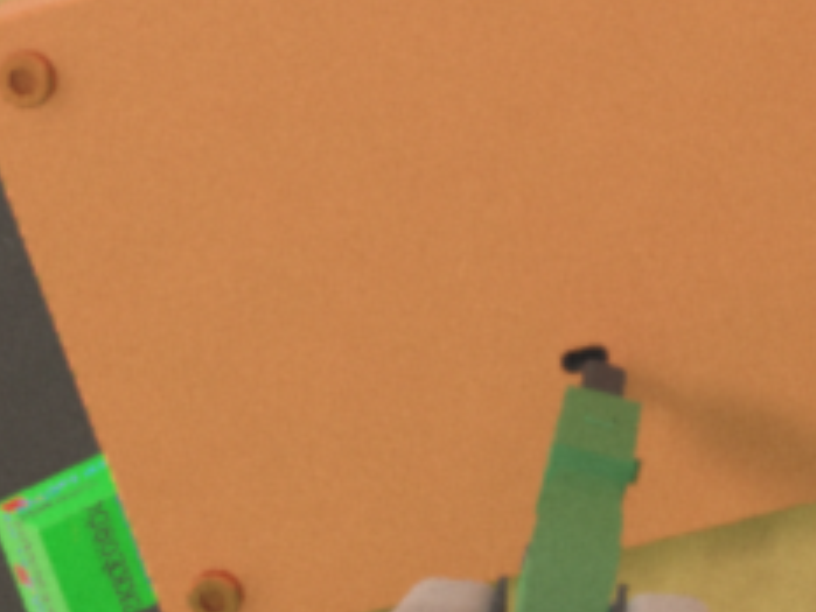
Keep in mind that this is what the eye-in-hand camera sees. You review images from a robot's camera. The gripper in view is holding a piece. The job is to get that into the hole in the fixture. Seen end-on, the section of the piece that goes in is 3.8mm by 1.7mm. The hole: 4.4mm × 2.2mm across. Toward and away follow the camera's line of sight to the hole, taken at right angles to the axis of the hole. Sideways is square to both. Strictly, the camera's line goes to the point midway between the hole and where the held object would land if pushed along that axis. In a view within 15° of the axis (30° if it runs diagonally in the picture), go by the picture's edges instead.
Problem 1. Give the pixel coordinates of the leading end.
(605,371)
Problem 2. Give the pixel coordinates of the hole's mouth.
(584,359)
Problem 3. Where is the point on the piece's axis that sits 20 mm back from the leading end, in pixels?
(587,471)
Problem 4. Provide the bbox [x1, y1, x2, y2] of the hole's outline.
[559, 343, 609, 374]
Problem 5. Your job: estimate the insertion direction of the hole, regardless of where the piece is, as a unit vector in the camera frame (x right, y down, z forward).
[0.01, -0.22, 0.98]
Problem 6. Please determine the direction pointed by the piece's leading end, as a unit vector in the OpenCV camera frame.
[-0.05, -0.24, 0.97]
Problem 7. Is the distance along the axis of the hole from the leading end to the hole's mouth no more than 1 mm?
Yes
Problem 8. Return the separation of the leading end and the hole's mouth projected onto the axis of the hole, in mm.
0.7
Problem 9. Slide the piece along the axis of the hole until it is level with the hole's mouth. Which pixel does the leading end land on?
(606,368)
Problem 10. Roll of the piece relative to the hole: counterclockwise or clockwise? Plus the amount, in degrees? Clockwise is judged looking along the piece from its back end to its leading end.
32 deg clockwise
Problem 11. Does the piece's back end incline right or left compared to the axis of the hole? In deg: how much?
3 deg right
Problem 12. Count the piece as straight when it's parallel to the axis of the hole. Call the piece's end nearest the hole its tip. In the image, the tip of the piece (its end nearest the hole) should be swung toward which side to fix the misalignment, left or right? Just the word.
right
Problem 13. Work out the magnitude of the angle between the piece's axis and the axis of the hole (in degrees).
3
